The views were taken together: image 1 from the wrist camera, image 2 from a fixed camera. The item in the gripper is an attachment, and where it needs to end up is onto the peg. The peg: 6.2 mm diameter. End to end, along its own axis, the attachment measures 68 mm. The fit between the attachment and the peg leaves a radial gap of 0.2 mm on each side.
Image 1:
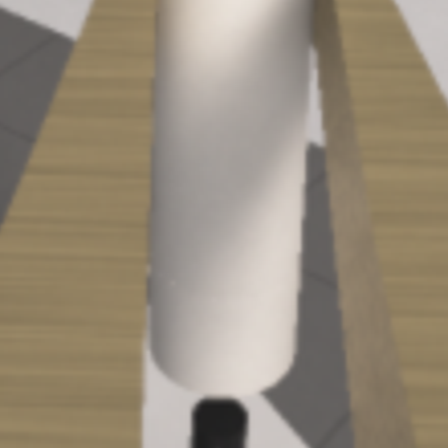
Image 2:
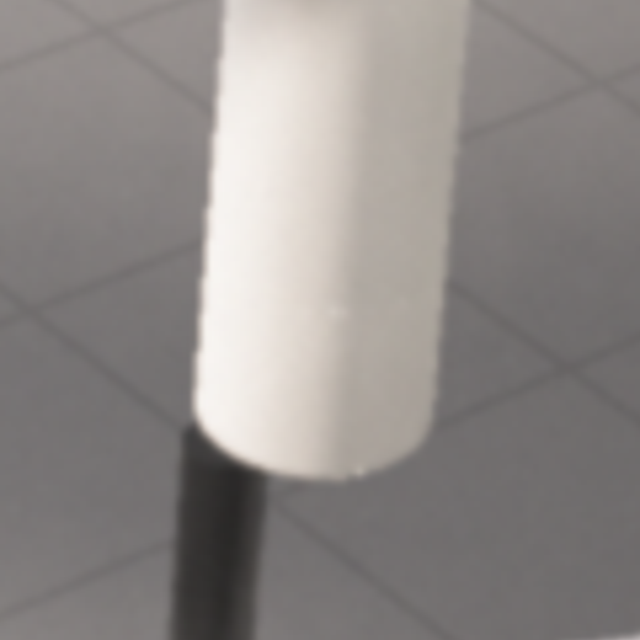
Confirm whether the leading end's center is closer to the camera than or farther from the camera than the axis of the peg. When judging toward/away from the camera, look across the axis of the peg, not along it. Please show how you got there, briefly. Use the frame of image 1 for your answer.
Image 1: leading end at (221, 346), peg at (219, 416)
Image 2: leading end at (314, 410), peg at (226, 440)
Let g be the gap along the axis, d the offset away from image 1's camera, and s the offset to the right in image 1
s ≈ -0.2 mm
In image 1 it looks 7.2 mm out along the axis: 0.72 g + 0.69 d = 7.2
In image 2 it looks 6.0 mm across the axis (right is positive): 0.96 d - 0.29 s = 6.0
Solving: g = 4.1 mm, d = 6.2 mm
Answer: Farther
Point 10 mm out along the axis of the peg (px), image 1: (223, 343)
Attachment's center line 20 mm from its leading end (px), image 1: (227, 198)
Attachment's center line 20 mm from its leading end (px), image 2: (334, 164)
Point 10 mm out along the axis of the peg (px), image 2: (234, 320)
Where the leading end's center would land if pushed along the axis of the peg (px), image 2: (310, 460)
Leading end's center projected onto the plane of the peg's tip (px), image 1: (220, 375)
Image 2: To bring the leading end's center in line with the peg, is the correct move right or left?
Left
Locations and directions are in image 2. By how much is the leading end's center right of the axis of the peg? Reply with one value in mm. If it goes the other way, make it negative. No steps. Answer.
6.0
